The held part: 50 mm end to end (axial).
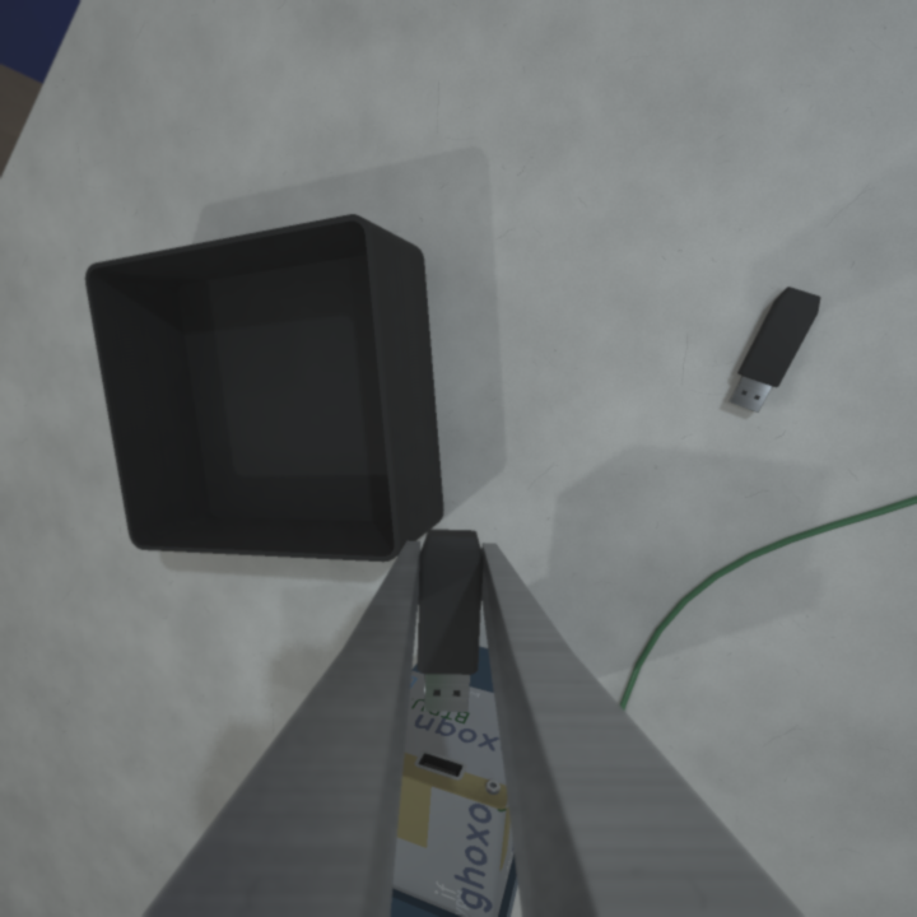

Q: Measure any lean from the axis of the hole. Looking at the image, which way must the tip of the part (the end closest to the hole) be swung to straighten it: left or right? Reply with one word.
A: left

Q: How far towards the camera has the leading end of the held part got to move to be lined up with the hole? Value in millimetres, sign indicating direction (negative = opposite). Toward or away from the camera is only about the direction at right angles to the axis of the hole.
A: -4.5

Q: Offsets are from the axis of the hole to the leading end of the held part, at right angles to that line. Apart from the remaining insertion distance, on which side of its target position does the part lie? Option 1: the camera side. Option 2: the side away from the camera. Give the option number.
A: 1

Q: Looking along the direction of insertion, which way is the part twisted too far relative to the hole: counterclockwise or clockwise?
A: counterclockwise

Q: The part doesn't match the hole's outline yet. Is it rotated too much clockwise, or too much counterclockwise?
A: It's rotated too much counterclockwise.

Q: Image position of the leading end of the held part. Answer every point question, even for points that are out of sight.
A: [446, 706]

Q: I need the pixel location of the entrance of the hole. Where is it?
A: [440, 764]

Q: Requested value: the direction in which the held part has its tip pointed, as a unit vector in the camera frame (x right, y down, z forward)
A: [-0.04, 0.98, 0.18]

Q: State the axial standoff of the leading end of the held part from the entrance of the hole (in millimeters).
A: 22.4 mm

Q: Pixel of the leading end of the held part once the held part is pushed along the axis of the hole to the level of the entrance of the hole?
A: [440, 776]

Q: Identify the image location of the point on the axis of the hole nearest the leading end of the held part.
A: [446, 696]
